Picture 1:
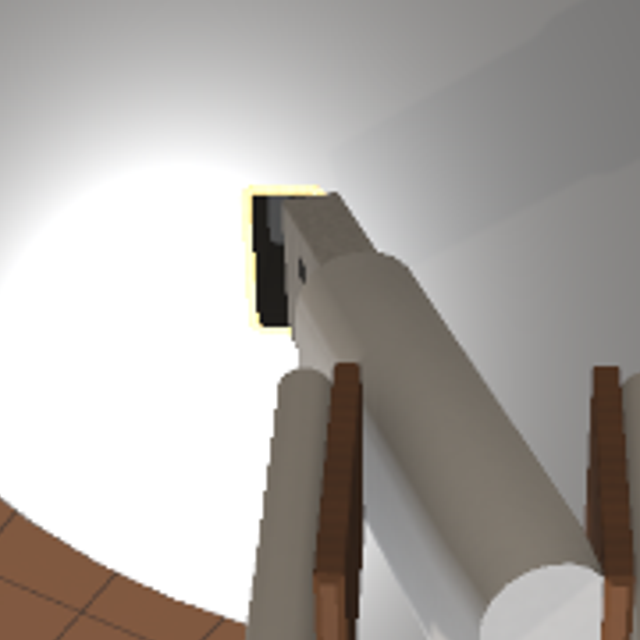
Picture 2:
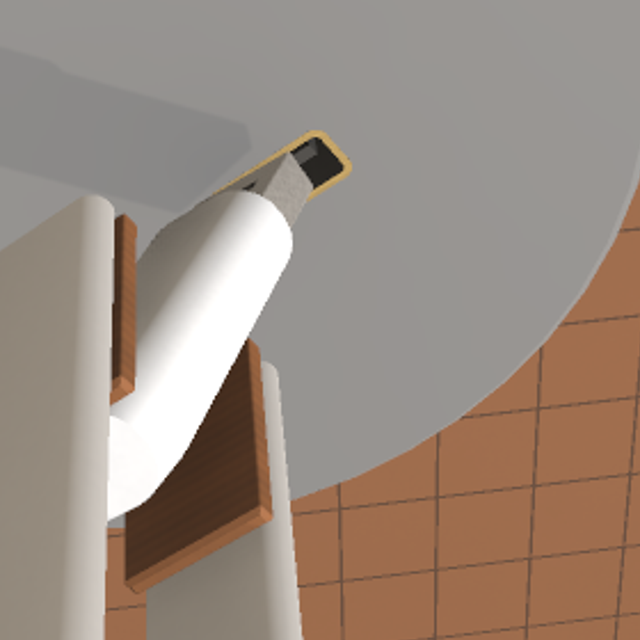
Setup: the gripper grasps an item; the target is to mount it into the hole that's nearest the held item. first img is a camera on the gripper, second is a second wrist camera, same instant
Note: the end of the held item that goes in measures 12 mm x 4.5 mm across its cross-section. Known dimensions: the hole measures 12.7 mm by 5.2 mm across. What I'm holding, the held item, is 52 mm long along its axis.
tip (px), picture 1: [313, 264]
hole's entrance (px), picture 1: [287, 261]
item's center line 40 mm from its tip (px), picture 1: [480, 545]
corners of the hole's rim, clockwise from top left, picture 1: [249, 192], [318, 193], [323, 327], [257, 326]
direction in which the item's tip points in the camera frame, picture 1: [-0.35, -0.46, 0.82]
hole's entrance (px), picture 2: [280, 184]
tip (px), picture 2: [253, 196]
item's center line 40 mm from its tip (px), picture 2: [129, 395]
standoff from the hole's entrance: 3 mm
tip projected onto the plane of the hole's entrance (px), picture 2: [252, 179]
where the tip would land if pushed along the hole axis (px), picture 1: [316, 242]

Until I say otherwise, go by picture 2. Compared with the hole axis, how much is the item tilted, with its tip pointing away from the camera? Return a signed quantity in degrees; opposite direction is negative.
13

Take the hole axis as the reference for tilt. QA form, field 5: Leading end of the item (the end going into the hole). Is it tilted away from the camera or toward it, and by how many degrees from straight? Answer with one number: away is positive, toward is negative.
13°

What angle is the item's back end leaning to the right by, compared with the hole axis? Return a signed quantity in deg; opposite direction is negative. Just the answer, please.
-16

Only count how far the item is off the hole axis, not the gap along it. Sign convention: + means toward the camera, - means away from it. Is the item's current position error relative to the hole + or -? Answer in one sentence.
The error is +.

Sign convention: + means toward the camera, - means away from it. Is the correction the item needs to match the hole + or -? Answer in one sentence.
The correction is -.

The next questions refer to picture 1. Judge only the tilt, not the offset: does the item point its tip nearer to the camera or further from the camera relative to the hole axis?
further

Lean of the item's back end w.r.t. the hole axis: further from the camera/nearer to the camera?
nearer
